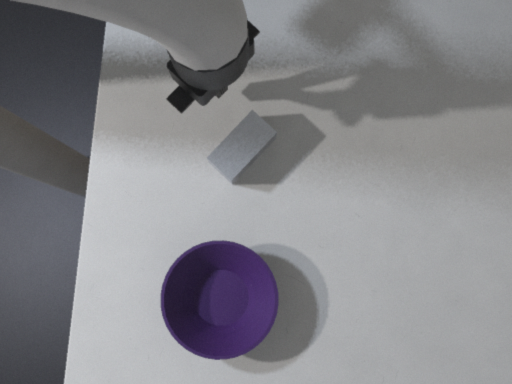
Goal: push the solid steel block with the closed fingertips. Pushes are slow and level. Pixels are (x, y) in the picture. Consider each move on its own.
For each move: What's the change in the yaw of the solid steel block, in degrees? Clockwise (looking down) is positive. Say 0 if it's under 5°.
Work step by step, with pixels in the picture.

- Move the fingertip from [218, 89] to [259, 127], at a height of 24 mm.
Center of mass: [242, 147]
Looking along the push, its line passes 27 mm left of the center of mass.
Pushing on the left turns it clockwise.
Answer: 27

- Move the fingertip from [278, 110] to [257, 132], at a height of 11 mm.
Center of mass: [242, 147]
The line of the push goes through the center of mass.
That leaves almost no lever to turn it.
Answer: 0

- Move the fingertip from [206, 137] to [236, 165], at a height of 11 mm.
Center of mass: [242, 147]
Looking along the push, its line passes 16 mm right of the center of mass.
Pushing on the right turns it counterclockwise.
Answer: -38
